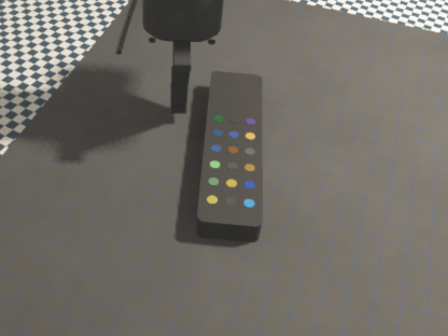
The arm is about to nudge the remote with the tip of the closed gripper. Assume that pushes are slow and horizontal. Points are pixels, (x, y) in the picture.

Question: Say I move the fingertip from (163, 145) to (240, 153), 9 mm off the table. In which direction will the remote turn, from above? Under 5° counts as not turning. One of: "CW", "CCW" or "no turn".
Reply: CCW
